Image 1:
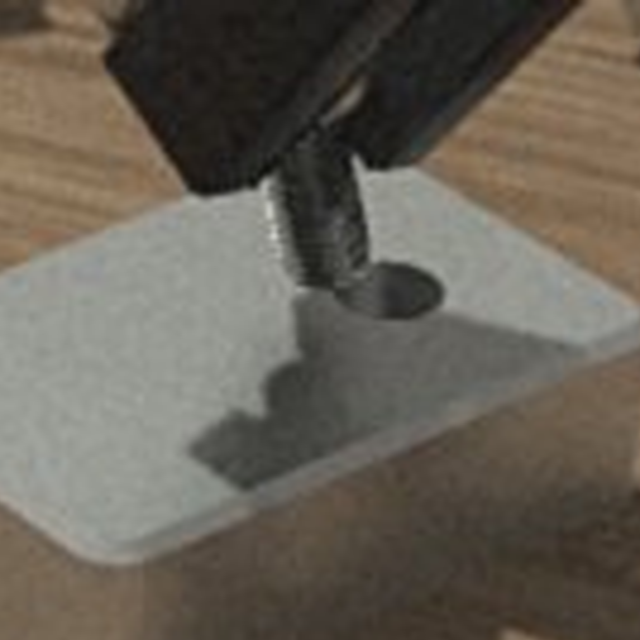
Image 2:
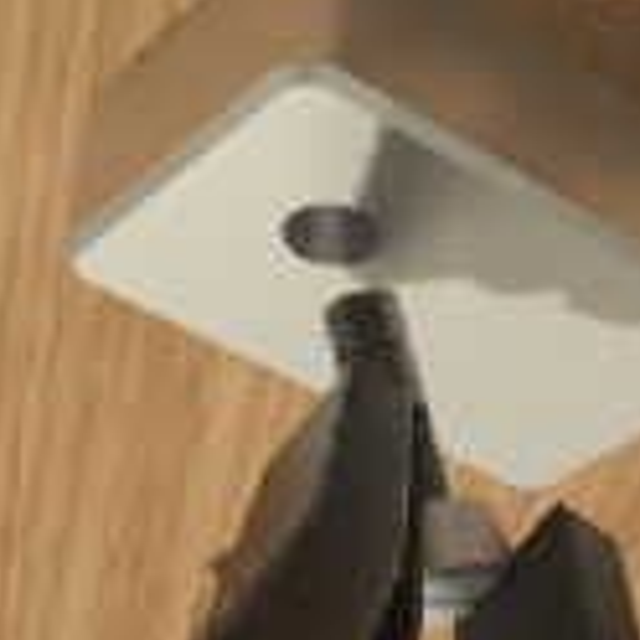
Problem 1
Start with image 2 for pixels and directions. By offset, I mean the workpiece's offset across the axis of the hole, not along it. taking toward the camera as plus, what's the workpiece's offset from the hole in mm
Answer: -3.8 mm

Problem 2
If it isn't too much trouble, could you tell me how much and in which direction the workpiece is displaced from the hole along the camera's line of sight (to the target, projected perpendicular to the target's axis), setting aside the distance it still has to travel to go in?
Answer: 3.8 mm away from the camera

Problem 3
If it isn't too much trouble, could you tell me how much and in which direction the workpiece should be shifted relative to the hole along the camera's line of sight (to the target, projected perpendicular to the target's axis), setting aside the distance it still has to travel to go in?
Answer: 3.8 mm toward the camera

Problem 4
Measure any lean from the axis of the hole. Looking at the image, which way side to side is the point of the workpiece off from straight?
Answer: Left

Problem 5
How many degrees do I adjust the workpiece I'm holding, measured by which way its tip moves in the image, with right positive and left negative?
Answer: 19°

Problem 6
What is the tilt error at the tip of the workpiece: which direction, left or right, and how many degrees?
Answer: Left, 19°

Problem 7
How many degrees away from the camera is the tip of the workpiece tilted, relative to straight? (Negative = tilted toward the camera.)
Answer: -10°

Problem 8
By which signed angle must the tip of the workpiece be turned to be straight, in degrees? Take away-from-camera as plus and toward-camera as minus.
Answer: +10°

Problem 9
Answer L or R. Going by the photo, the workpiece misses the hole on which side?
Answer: R

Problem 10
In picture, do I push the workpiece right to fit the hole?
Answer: No

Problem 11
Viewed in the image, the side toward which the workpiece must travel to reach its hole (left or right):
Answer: Left
